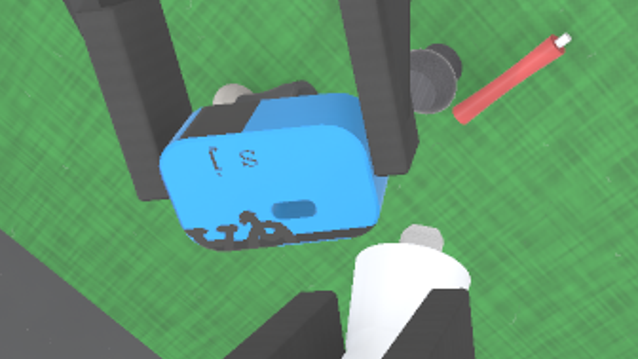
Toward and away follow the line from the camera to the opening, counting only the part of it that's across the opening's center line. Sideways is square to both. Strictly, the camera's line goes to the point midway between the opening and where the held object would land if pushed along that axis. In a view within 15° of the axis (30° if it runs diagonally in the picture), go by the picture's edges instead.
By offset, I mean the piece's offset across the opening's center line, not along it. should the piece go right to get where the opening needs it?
no
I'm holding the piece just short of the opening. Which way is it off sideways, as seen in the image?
Right.
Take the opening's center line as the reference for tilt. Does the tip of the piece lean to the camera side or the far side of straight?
It leans to the camera side, by 13°.
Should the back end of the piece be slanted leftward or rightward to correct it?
It should be slanted rightward.
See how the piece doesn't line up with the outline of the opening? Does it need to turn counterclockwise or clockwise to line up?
counterclockwise
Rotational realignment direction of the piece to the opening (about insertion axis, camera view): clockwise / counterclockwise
counterclockwise
